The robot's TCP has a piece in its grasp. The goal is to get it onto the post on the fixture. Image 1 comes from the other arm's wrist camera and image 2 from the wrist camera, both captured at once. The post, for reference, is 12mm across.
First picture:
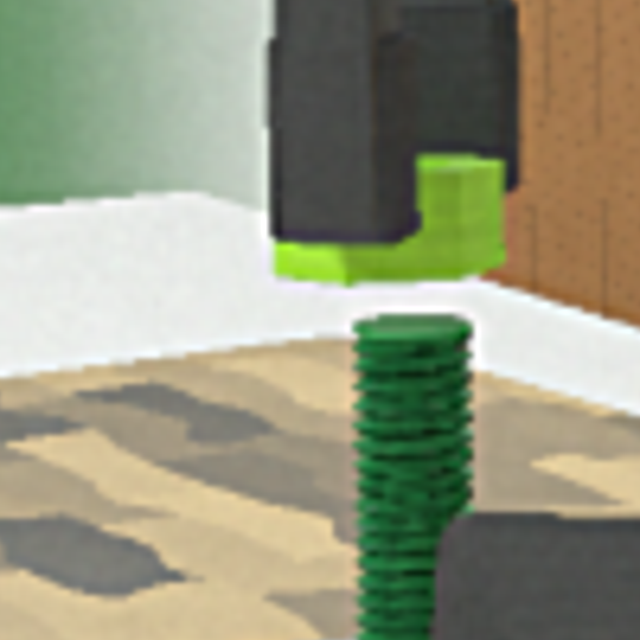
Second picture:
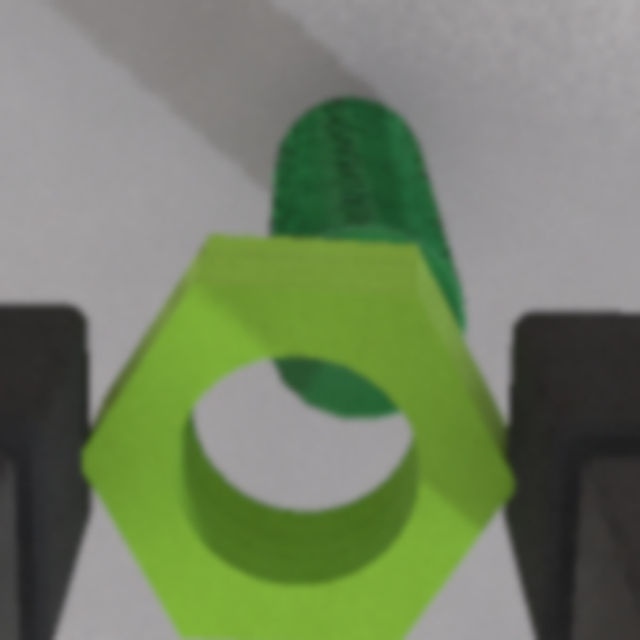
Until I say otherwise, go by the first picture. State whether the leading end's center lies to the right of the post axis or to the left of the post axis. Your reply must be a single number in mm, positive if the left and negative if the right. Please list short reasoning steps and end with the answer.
Leading end at [388, 272], post at [412, 322]
Gap along the axis ≈ 4.1 mm
Pushed straight on, it lands at [389, 314]
Its miss has a component of 22.5 px to the left
Scale that way ≈ 10.55 px/mm
Offset = 22.5 / 10.55 = 2.1 mm
Final answer: 2.1

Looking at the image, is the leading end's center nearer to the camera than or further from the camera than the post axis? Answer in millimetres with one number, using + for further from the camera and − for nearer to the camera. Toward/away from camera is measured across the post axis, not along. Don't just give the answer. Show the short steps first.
The first picture: leading end at [388, 272], post at [412, 322]
The second picture: leading end at [304, 406], post at [365, 326]
Let g be the gap along the axis, d the offset away from the first picture's camera, and s the offset to the right in the first picture
s ≈ -2.1 mm
In the first picture it looks 4.8 mm out along the axis: 0.98 g + 0.18 d = 4.8
In the second picture it looks -3.8 mm across the axis (right is positive): -0.97 d - 0.22 s = -3.8
Solving: g = 4.1 mm, d = 4.4 mm
Final answer: 4.4

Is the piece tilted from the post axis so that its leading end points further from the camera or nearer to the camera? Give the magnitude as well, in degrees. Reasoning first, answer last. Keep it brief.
If it were straight, the piece would be seen about 81° from end-on
It's seen about 83° from end-on
Its back end leans 83 - 81 = 2° further from the camera, so its leading end points nearer to the camera
Final answer: nearer, 2 deg
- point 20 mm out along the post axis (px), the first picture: [409, 111]
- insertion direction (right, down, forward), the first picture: [0.05, 0.97, 0.24]
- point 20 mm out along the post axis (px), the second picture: [377, 442]
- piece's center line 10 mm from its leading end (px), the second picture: [297, 471]
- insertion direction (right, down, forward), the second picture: [-0.01, -0.28, 0.96]
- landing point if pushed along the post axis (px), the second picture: [304, 383]

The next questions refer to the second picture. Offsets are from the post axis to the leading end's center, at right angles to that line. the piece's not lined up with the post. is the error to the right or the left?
to the left

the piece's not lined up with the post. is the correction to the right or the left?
to the right
